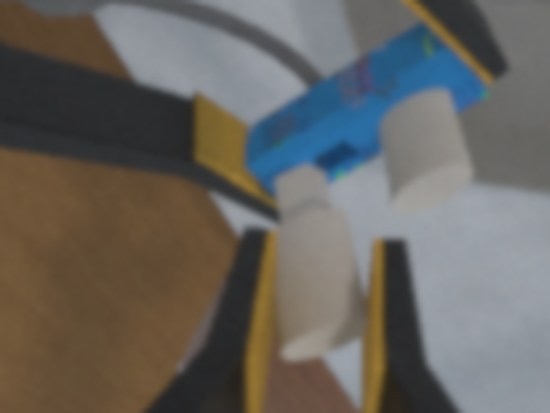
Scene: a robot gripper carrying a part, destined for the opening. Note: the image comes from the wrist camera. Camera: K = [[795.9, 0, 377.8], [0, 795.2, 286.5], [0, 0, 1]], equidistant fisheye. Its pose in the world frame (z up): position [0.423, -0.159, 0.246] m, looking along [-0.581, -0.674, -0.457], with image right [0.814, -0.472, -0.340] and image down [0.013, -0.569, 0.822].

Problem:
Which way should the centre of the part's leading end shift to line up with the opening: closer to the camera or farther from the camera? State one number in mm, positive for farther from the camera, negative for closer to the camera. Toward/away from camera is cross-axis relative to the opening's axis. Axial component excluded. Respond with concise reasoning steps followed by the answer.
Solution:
Tip at (296, 176), opening at (333, 158)
Gap along the axis ≈ 10.4 mm
Pushed straight in, it lands at (295, 142)
Its miss has a component of 18.3 px closer to the camera
Scale that way ≈ 4.13 px/mm
Offset = 18.3 / 4.13 = 4.4 mm
=> +4.4
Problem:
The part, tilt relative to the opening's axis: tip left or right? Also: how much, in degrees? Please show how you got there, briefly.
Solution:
Tip at (296, 176)
30 mm back along its center line: (320, 311)
If it were straight, that would be at (300, 299)
The difference has a component of 19.1 px right
At about 6.42 px/mm, that's 19.1 / 6.42 = 3.0 mm
Its rear end leans asin(3.0 / 30) = 6° that way, so its tip points left
=> 6° left
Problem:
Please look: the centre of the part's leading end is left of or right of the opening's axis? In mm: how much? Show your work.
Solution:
Tip at (296, 176), opening at (333, 158)
Gap along the axis ≈ 10.4 mm
Pushed straight in, it lands at (295, 142)
Its miss has a component of 37.8 px left
Scale that way ≈ 5.19 px/mm
Offset = 37.8 / 5.19 = 7.3 mm
=> 7.3 mm left
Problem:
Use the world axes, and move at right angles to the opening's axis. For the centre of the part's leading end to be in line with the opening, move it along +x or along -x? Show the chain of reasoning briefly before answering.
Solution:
Move right ≈ 7.3 mm, along [0.77, -0.48, -0.42]
Move farther from the camera ≈ 4.4 mm, along [-0.42, -0.88, 0.23]
x: 7.3 × 0.77 + 4.4 × -0.42 = 3.8 mm
=> +x
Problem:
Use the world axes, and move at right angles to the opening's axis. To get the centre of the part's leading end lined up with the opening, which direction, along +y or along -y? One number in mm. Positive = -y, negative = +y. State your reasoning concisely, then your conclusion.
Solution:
Move right ≈ 7.3 mm, along [0.77, -0.48, -0.42]
Move farther from the camera ≈ 4.4 mm, along [-0.42, -0.88, 0.23]
y: 7.3 × -0.48 + 4.4 × -0.88 = -7.4 mm
=> +7.4
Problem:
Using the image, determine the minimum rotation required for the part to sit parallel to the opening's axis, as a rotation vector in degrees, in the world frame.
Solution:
[-8, -2, 4]
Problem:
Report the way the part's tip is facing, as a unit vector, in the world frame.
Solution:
[-0.50, 0.16, -0.85]
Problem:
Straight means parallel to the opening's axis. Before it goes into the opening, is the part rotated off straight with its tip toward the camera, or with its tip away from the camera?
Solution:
It's rotated with its tip toward the camera.
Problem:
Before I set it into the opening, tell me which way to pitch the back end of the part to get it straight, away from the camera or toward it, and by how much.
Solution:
Toward the camera by 7°
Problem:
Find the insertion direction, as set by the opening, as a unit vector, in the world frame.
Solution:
[-0.48, 0.00, -0.88]
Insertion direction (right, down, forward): [-0.09, -0.73, 0.68]
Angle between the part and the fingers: 18°
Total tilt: 9°
